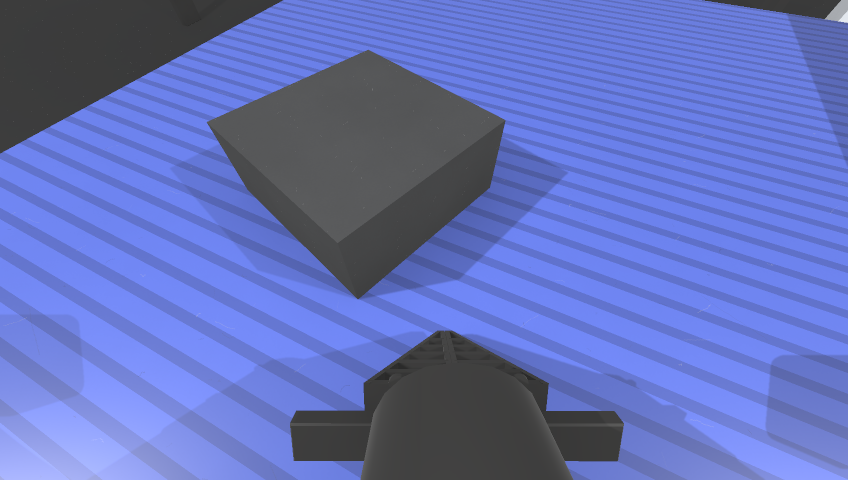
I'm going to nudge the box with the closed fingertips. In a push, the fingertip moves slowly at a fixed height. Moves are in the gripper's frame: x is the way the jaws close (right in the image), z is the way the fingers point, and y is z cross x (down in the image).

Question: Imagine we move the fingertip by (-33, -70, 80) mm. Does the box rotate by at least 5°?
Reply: Yes

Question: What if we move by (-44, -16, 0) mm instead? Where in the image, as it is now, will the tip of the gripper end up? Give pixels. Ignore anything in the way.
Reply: (347, 308)

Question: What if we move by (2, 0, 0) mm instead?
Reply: (448, 341)
